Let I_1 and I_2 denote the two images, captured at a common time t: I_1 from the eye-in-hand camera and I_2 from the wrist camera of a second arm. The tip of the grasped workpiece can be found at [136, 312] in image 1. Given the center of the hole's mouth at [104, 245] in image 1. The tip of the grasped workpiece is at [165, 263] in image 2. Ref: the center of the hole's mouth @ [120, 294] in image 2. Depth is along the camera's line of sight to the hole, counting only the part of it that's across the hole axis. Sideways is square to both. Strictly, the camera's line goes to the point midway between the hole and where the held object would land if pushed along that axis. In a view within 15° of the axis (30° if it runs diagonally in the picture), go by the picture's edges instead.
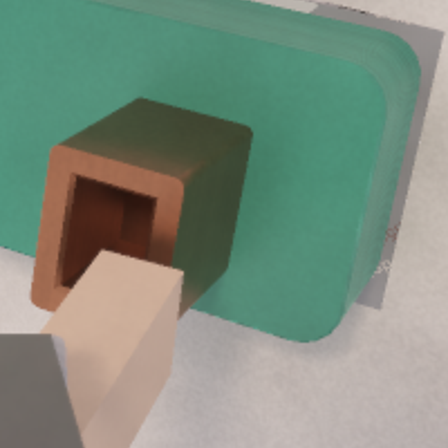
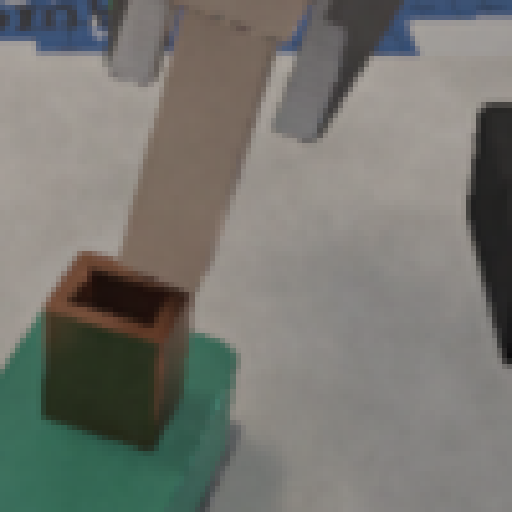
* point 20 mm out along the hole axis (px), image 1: [27, 305]
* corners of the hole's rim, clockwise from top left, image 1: [74, 178], [152, 201], [133, 312], [58, 287]
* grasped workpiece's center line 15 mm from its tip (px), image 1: [90, 383]
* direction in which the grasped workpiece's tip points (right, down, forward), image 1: [0.40, -0.37, 0.84]
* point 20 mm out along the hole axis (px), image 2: [127, 196]
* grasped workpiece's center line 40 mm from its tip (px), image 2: [224, 56]
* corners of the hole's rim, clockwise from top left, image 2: [92, 265], [171, 288], [150, 324], [69, 300]
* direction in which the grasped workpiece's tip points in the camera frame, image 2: [-0.20, 0.81, 0.55]
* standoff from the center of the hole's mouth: 3.5 mm
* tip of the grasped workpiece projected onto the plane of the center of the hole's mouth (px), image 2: [163, 279]
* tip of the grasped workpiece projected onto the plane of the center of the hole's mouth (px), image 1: [148, 301]
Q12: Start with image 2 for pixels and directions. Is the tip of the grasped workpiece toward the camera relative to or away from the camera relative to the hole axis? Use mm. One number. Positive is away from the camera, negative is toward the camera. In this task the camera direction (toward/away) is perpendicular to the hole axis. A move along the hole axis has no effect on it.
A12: 4.5
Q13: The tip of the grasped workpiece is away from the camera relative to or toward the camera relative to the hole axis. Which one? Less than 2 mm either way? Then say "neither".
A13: away
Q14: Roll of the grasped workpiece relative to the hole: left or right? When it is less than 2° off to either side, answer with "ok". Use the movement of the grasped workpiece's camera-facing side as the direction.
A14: ok
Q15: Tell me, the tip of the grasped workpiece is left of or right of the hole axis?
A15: right
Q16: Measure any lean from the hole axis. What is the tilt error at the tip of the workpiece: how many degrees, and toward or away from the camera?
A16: 2° toward the camera
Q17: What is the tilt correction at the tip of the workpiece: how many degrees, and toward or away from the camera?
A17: 2° away from the camera
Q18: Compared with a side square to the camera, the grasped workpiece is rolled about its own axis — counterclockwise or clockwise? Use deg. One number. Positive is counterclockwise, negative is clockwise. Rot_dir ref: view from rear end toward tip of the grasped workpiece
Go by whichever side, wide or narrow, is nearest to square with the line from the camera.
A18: -9
